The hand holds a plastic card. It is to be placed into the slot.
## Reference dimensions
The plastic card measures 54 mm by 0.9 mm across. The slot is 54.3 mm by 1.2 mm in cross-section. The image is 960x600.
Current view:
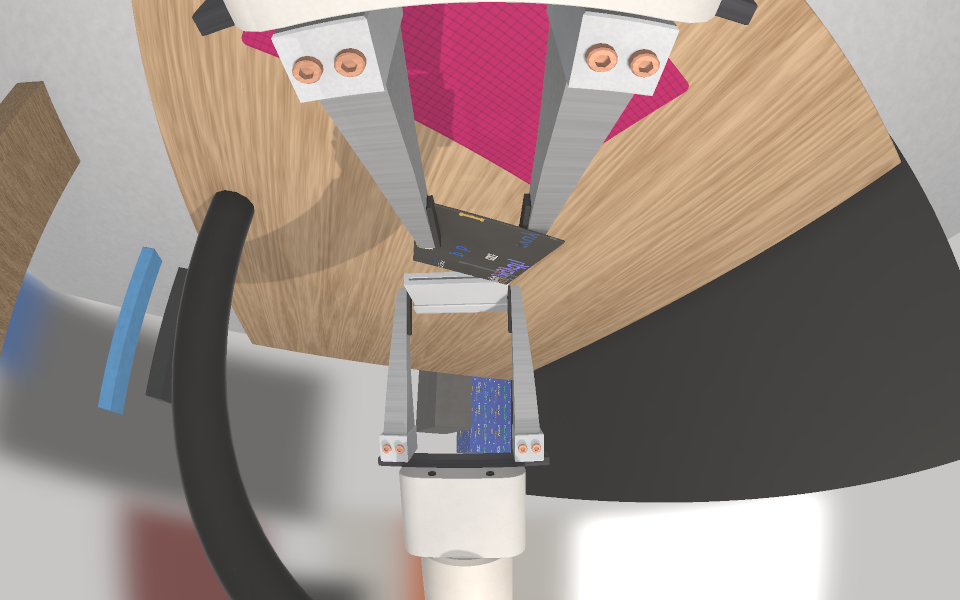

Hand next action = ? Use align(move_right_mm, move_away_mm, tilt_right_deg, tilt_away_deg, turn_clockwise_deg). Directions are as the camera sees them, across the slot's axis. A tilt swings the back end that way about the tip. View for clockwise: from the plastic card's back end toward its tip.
align(-3.3, 0.3, -9, 14, -13)
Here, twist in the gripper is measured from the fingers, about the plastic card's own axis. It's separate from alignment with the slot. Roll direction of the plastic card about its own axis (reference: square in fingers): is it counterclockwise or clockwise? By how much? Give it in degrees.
Clockwise, 14°
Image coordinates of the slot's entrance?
[455, 277]
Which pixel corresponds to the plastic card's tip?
[460, 272]
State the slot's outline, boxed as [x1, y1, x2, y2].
[410, 275, 501, 280]
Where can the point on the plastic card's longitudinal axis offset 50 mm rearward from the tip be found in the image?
[475, 247]
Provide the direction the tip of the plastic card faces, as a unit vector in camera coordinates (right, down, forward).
[-0.18, 0.14, 0.97]
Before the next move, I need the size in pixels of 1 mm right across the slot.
1.7
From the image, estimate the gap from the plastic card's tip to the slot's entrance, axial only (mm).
6.8 mm
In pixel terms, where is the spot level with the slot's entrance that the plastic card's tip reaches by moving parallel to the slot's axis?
[461, 276]
